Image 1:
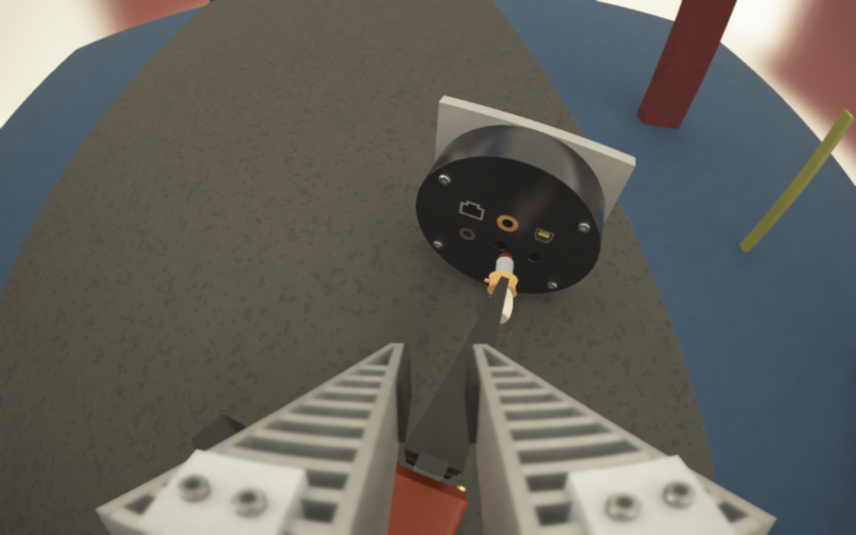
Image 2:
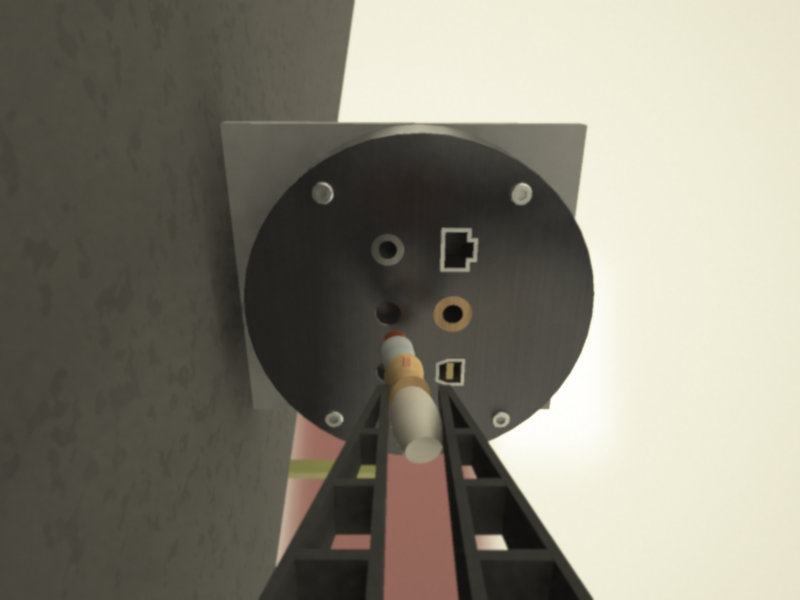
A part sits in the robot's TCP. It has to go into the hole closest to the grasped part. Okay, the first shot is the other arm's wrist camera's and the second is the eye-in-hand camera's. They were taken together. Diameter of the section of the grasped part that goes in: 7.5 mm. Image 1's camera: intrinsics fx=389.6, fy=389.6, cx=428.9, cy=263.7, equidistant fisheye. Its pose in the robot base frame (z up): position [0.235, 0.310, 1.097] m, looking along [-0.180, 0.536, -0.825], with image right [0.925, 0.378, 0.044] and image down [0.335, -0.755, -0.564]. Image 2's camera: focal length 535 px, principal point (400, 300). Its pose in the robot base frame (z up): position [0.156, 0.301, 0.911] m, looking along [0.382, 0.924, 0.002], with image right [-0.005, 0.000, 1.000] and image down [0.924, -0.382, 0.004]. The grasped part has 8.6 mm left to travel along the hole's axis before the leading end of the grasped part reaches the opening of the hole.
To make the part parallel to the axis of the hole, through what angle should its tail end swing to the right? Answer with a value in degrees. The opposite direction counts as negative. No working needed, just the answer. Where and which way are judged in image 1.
-9

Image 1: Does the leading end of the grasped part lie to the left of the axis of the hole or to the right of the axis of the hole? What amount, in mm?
5.2 mm right

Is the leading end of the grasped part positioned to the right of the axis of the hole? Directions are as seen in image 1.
Yes

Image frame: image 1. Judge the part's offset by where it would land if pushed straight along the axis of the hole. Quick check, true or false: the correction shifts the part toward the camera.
False

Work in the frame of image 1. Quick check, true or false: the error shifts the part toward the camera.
True

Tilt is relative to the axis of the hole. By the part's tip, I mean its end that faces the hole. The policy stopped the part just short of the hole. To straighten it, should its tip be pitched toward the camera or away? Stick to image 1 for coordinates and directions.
Its tip should be pitched toward the camera.

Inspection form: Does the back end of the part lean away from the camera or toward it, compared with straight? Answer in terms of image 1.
The back end leans 10° toward the camera.
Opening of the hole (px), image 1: (500, 245)
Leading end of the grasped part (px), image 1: (505, 256)
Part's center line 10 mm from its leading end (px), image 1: (504, 268)
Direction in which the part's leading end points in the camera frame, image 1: [0.21, -0.70, 0.69]
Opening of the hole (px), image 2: (387, 313)
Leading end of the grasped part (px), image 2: (394, 339)
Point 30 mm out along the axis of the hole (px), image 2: (385, 357)
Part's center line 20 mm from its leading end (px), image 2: (404, 379)
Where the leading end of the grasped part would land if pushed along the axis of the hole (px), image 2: (394, 328)
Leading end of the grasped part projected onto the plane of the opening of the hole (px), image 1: (509, 246)

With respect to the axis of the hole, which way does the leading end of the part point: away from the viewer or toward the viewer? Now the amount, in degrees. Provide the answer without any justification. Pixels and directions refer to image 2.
9 degrees toward
